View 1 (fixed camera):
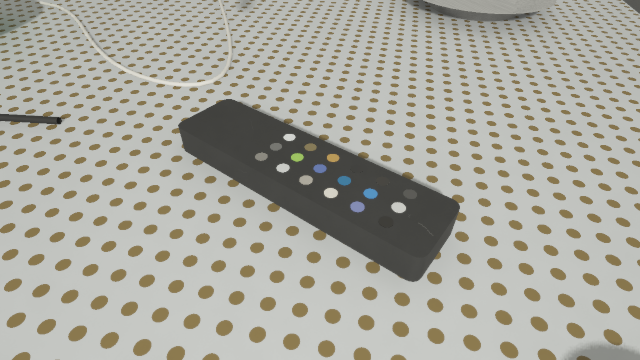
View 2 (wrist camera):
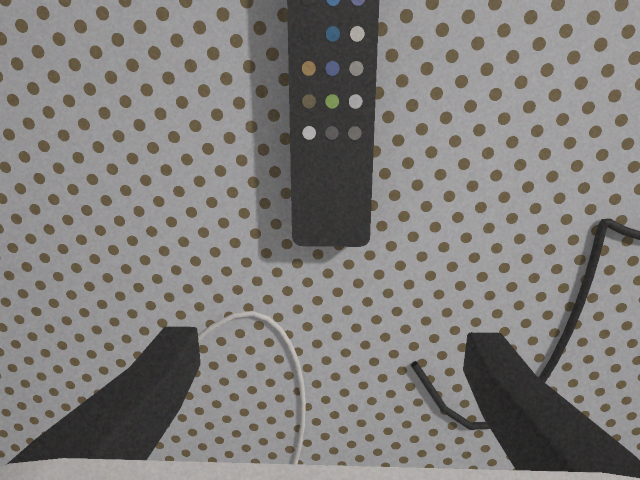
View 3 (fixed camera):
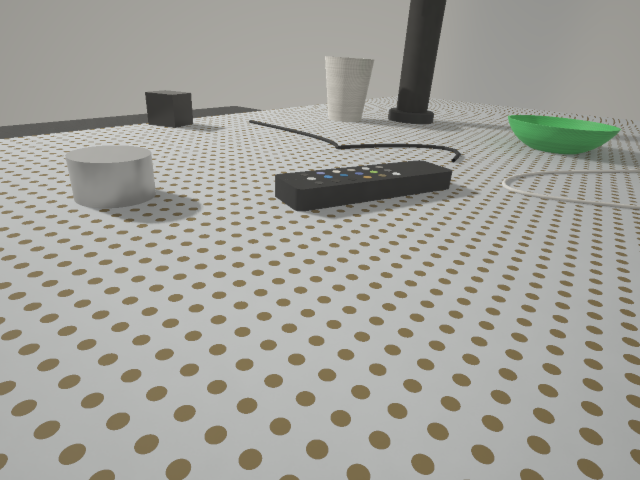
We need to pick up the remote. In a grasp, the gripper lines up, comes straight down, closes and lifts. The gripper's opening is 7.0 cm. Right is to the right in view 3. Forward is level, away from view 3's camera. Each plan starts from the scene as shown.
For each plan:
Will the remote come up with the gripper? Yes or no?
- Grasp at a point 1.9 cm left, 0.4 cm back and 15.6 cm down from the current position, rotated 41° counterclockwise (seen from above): No
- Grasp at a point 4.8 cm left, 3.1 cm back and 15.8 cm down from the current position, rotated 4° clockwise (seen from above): Yes
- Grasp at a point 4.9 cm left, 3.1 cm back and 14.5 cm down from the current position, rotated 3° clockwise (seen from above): No
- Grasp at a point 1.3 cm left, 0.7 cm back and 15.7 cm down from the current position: Yes
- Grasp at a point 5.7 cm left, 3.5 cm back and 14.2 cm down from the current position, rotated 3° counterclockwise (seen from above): No
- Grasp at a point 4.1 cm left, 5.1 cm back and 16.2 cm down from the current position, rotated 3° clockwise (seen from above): No
